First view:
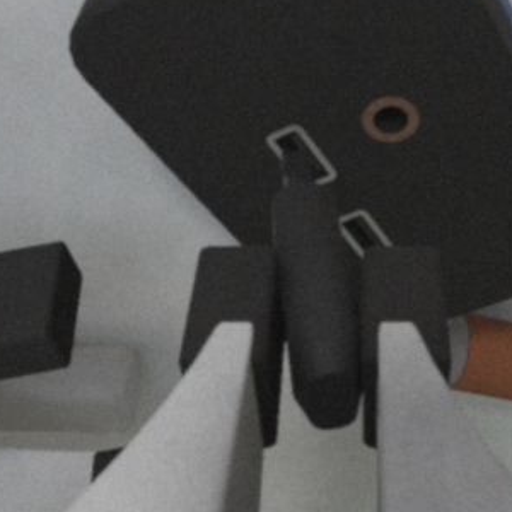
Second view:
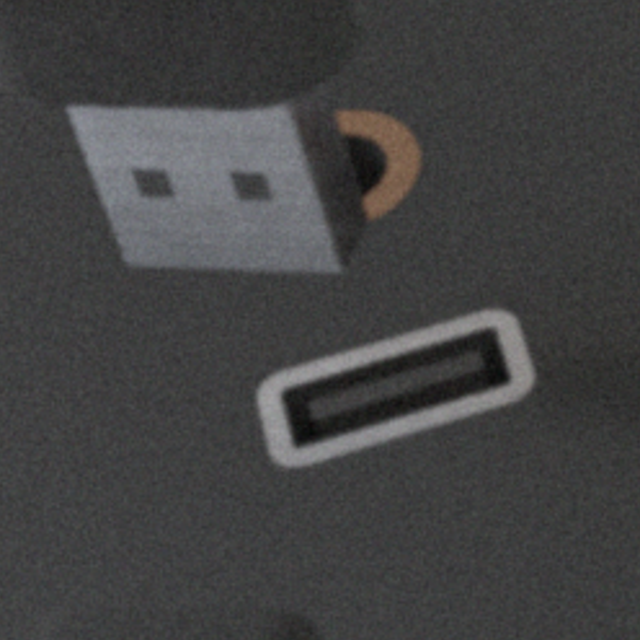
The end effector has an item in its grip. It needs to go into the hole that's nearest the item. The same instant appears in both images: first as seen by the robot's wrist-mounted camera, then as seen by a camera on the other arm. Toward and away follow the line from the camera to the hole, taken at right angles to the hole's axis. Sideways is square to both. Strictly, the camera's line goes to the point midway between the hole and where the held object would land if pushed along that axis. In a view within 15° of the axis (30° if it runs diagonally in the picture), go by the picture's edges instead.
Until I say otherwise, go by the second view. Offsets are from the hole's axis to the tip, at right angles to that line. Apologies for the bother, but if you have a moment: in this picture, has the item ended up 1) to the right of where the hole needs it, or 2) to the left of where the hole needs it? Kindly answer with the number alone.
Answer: 2

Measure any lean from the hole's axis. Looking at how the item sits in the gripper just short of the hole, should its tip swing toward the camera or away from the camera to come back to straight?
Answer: Its tip should swing 10° away from the camera.

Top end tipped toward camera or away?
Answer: away

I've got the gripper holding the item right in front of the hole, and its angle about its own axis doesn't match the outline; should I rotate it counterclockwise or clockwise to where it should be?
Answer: Rotate it 29° counterclockwise.

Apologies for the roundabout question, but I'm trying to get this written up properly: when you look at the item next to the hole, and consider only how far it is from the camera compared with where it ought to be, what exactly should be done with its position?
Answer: Move it closer to the camera

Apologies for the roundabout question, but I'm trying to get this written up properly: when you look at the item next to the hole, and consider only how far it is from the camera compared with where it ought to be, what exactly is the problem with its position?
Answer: It's too far from the camera
